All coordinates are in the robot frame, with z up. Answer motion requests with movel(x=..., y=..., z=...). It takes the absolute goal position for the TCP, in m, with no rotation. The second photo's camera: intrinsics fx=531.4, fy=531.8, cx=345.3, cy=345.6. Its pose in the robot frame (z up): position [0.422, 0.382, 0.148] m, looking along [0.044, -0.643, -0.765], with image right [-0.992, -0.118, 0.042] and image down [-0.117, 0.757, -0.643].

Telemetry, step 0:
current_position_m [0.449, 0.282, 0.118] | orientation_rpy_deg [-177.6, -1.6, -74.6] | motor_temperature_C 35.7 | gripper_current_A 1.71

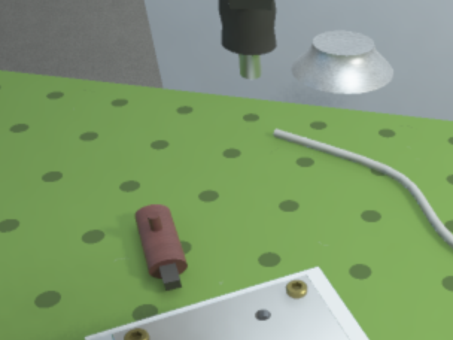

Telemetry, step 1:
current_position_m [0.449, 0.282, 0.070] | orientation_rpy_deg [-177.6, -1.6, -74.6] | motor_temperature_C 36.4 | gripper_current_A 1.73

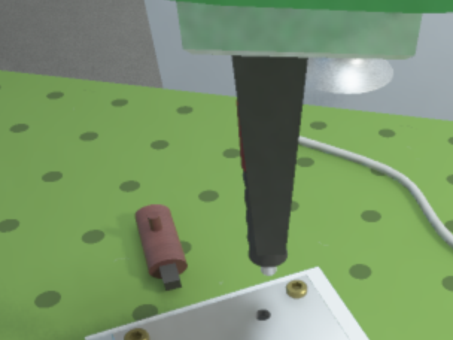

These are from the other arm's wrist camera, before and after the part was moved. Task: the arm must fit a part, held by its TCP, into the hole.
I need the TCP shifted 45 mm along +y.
movel(x=0.449, y=0.327, z=0.070)
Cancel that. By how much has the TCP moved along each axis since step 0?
[0.000, 0.000, -0.048]
